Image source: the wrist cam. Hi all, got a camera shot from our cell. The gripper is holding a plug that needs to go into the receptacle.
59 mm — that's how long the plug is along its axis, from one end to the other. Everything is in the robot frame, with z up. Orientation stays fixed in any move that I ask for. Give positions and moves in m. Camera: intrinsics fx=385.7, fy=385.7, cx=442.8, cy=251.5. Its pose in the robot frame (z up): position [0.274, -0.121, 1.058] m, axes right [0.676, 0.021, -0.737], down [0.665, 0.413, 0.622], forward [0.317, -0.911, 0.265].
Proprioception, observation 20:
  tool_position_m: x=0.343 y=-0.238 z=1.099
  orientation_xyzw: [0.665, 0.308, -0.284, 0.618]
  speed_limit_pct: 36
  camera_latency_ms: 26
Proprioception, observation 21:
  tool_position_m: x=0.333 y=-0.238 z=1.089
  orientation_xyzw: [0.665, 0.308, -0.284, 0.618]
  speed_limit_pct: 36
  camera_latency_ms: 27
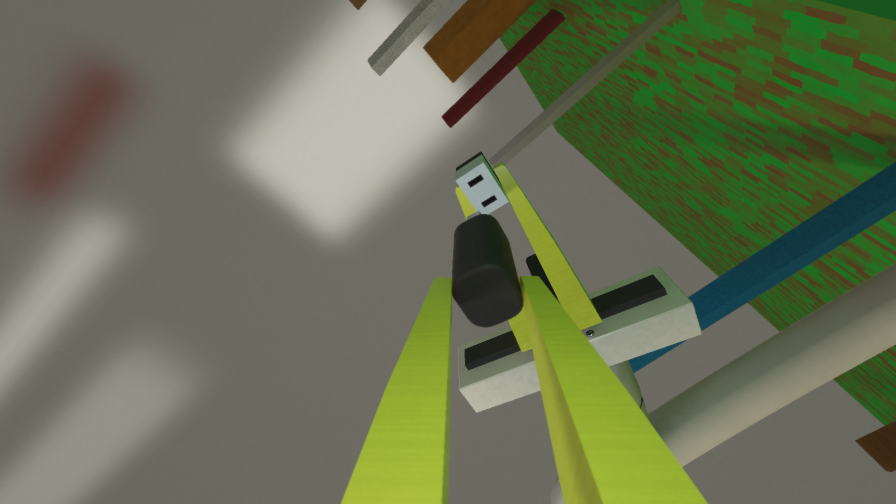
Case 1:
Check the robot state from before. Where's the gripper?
x=0.333 y=-0.238 z=1.089

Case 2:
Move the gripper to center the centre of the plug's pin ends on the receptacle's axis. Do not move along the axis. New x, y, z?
x=0.328 y=-0.237 z=1.082
